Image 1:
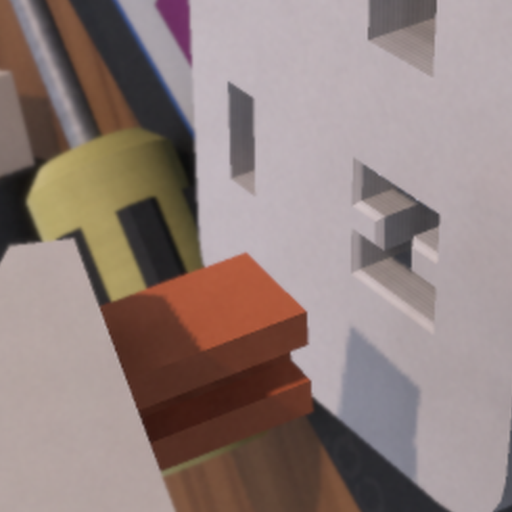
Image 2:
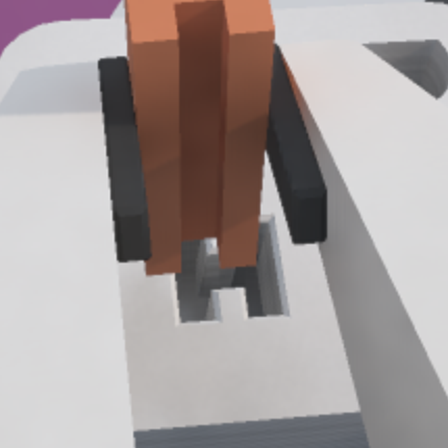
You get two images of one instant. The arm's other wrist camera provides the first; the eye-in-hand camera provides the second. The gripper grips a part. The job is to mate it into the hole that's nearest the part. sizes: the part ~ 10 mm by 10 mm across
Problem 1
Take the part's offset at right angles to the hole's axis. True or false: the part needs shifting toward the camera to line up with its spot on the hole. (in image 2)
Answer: False
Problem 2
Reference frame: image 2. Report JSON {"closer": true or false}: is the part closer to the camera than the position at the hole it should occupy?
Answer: {"closer": true}
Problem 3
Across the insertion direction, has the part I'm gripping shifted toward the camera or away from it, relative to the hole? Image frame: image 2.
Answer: It has shifted toward the camera.
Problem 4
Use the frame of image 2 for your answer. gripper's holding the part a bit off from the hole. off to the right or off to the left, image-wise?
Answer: to the left
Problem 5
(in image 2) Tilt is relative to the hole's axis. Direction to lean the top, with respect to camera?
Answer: Toward the camera.
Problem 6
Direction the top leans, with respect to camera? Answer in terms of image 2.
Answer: Away from the camera.
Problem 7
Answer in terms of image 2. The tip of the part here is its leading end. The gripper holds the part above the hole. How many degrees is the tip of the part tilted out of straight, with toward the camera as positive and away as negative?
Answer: +4°
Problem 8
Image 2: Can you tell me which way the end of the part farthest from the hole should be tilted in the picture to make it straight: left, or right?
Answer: Right
